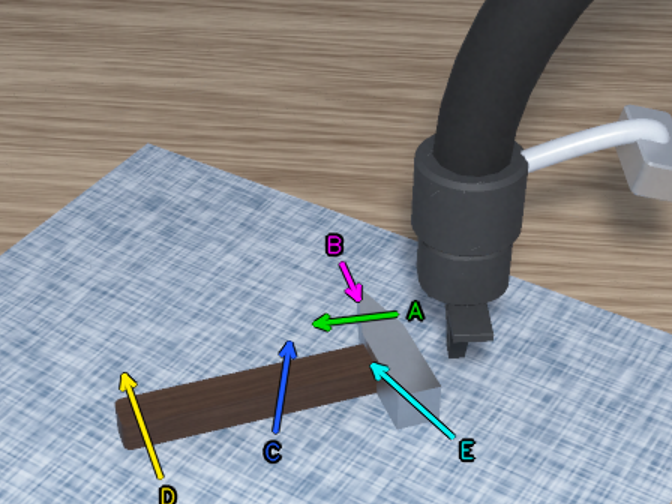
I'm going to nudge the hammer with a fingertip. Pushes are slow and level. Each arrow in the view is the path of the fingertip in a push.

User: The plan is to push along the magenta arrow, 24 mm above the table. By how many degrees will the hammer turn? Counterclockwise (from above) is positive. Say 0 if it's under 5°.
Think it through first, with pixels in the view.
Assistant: The push goes from (342, 264) to (358, 299).
In the view, it goes mostly down.
The center of mass is at (379, 366). Projected to the push's height, it's at (380, 355).
The push's line passes through the center of mass.
Pushing down, through the center of mass, slides it with almost no turn.
Answer: 0
